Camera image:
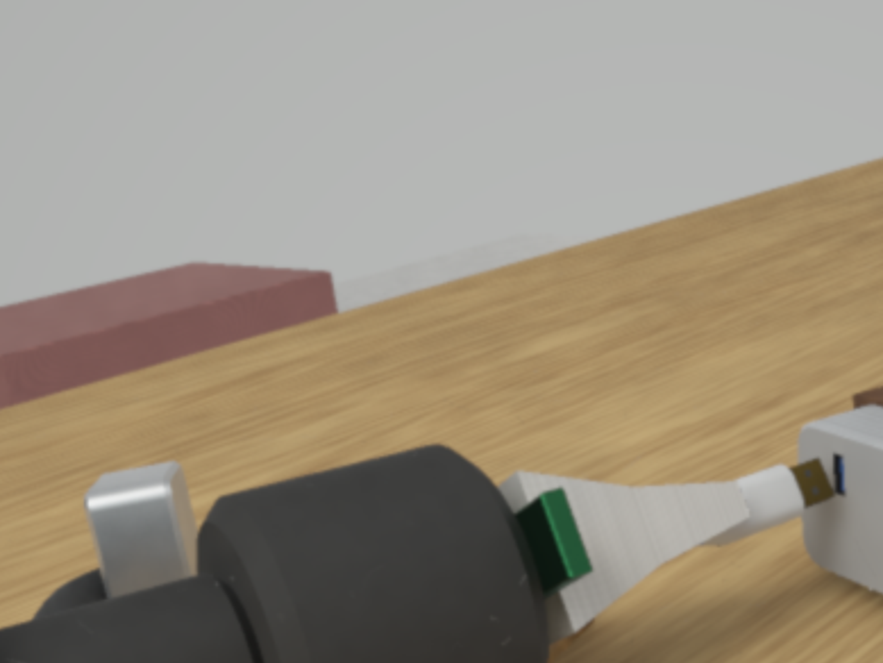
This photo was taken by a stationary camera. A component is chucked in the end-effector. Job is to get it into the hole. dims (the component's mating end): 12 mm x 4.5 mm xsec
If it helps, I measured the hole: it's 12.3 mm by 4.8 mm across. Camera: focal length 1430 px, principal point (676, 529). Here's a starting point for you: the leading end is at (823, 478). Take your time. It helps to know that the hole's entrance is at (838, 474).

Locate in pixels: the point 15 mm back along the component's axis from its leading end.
(781, 494)

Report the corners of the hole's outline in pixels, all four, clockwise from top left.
(832, 452), (843, 455), (845, 497), (834, 493)

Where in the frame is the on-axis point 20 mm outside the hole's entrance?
(782, 492)

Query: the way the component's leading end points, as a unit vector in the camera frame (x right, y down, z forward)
[0.83, -0.30, 0.46]

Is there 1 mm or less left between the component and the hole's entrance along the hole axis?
no

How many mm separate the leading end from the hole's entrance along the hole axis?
5 mm

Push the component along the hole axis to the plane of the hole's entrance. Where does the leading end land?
(837, 474)

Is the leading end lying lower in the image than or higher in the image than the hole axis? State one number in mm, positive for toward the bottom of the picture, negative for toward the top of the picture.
0

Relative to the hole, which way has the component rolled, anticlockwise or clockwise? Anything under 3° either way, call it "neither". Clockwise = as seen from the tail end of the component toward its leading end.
anticlockwise

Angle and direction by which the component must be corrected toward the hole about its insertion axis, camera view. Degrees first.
30° clockwise

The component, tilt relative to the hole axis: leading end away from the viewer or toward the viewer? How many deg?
2° toward

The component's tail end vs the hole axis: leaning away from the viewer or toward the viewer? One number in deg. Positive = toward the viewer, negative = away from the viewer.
-2

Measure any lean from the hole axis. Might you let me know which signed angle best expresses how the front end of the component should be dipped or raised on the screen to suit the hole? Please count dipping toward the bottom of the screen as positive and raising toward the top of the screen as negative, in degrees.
+2°

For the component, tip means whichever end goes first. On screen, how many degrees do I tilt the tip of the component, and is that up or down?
2°, down
